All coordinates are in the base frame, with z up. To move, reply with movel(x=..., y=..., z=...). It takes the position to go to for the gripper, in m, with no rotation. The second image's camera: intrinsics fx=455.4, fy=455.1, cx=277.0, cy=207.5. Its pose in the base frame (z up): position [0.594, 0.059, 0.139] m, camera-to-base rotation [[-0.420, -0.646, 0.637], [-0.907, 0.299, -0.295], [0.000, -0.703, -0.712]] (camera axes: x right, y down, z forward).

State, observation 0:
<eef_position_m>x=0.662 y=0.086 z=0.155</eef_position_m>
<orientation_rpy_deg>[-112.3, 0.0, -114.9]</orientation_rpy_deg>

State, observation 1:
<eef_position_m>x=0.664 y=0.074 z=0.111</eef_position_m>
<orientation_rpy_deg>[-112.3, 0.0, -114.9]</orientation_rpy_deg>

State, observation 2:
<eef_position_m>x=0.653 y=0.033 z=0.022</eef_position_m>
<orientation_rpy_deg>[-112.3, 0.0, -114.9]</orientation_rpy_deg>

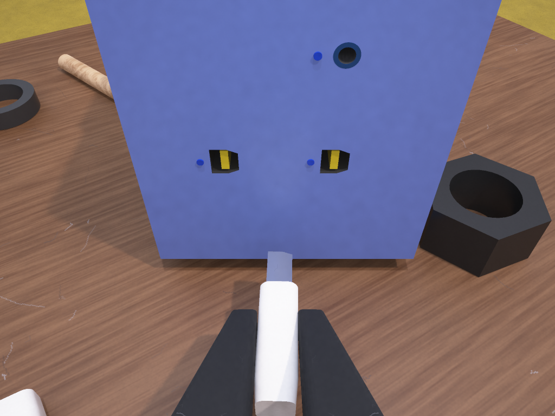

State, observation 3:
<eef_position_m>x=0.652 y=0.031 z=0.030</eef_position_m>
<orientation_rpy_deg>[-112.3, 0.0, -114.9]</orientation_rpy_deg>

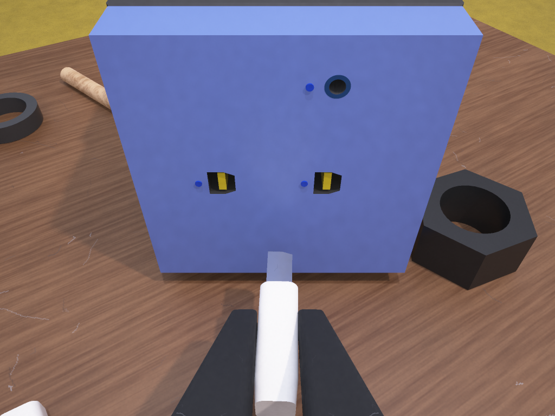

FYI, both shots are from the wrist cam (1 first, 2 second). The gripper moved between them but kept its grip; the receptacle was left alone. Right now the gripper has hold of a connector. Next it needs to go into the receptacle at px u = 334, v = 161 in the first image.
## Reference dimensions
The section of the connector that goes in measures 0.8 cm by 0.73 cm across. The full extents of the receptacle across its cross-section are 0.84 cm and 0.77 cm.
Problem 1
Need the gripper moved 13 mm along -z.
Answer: movel(x=0.652, y=0.031, z=0.017)
